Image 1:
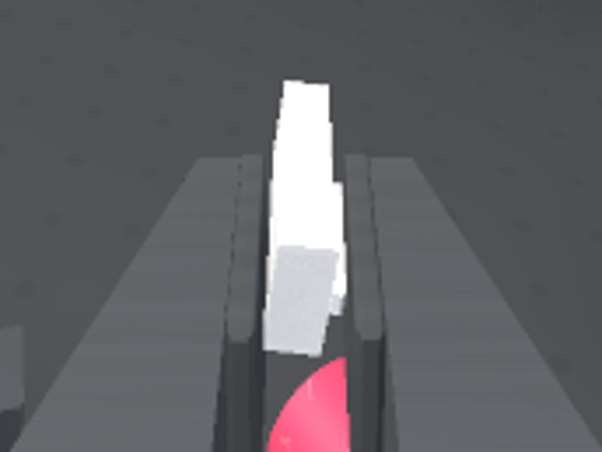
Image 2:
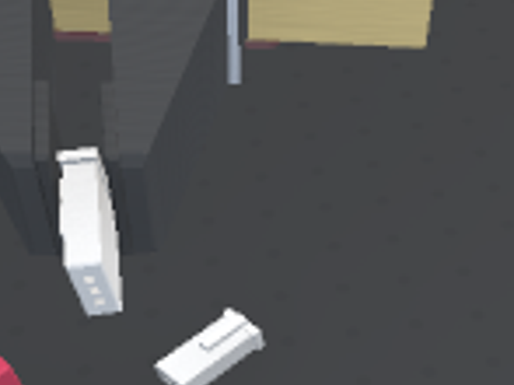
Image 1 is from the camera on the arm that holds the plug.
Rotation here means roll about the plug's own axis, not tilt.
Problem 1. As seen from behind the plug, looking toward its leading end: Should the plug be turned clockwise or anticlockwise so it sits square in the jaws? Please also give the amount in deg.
9 degrees anticlockwise
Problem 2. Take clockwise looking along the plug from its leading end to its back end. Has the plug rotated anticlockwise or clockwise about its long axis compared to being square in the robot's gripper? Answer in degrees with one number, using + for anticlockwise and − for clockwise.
9
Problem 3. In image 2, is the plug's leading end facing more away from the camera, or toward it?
Toward
